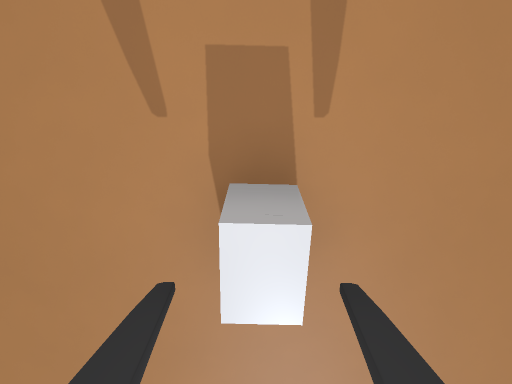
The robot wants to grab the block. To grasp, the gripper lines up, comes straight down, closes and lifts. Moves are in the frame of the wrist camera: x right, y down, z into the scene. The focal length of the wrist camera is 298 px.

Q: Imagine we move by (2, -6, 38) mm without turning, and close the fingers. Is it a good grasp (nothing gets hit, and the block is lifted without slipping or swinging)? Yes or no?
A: Yes

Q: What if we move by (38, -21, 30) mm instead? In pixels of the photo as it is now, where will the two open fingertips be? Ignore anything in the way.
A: (259, 230) and (394, 231)

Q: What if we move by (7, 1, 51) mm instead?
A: (209, 261) and (328, 262)

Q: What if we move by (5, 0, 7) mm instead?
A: (188, 281) and (345, 282)

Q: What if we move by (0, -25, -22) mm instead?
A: (158, 239) and (356, 239)
